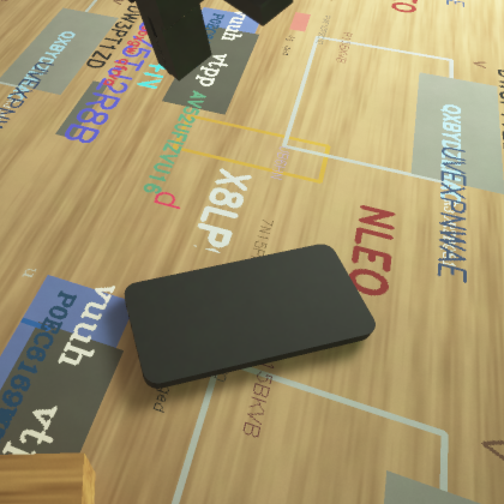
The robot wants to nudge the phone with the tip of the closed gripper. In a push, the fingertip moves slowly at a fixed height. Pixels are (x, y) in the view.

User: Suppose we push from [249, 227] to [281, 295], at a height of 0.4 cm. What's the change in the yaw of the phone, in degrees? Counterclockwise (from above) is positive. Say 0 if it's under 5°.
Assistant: -23
